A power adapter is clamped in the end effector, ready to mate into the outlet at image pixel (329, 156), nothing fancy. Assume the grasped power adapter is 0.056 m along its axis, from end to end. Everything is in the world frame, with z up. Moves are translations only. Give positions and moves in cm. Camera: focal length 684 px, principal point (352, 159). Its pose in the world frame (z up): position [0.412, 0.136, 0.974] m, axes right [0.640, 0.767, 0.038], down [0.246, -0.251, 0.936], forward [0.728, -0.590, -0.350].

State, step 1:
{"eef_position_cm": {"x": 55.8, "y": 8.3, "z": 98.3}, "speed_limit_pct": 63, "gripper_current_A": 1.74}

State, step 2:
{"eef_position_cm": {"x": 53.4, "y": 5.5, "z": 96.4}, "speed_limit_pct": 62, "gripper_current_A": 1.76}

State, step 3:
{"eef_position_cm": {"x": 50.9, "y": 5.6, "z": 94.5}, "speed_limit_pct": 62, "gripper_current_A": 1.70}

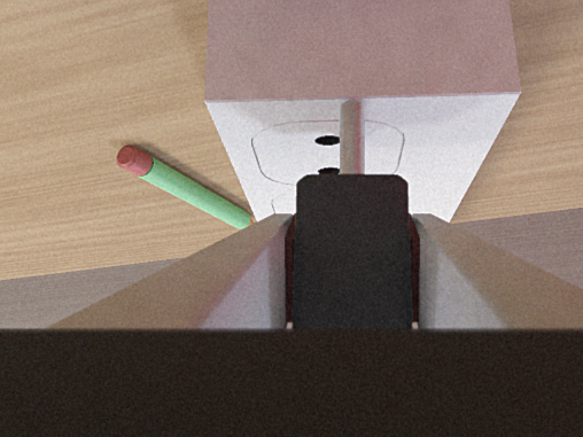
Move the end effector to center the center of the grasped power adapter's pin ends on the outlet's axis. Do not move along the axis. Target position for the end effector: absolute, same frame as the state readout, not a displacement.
{"x": 52.1, "y": 3.9, "z": 94.5}
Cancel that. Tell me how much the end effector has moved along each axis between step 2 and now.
{"x": -2.5, "y": 0.1, "z": -1.9}
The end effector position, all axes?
{"x": 50.9, "y": 5.6, "z": 94.5}
